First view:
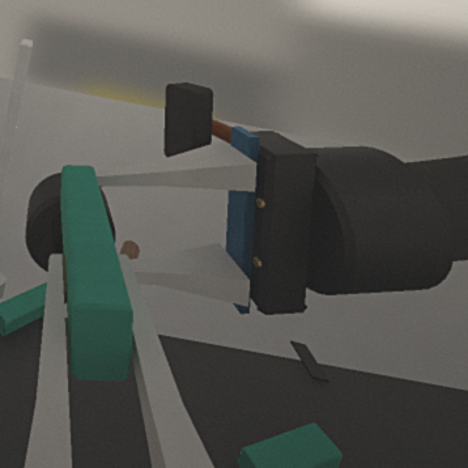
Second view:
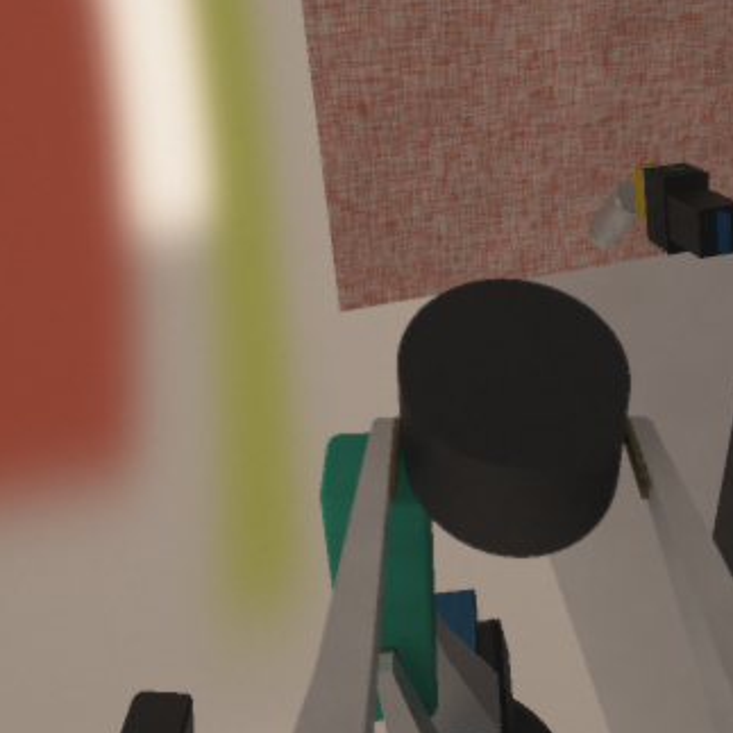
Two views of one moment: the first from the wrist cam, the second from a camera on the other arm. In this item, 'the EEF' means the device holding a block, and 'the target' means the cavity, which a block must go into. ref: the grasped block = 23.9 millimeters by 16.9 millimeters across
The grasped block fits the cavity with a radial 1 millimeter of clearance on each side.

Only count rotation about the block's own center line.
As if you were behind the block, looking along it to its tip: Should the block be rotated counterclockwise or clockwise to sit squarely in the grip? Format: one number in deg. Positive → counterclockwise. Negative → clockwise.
2
